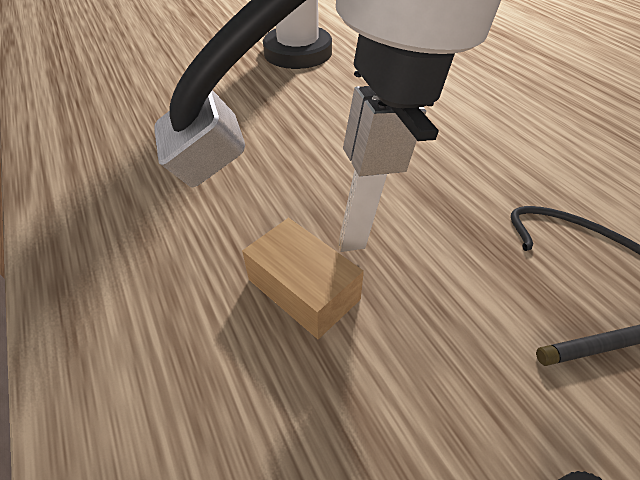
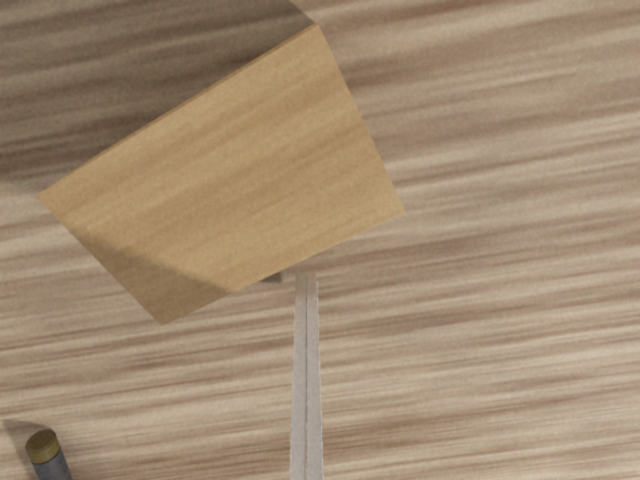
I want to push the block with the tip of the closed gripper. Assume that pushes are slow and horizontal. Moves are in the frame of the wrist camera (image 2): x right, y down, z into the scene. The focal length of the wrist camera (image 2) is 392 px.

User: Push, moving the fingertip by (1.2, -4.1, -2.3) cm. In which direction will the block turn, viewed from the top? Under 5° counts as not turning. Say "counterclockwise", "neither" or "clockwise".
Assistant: counterclockwise

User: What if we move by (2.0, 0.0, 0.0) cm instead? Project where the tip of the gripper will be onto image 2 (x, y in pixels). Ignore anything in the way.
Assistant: (365, 293)
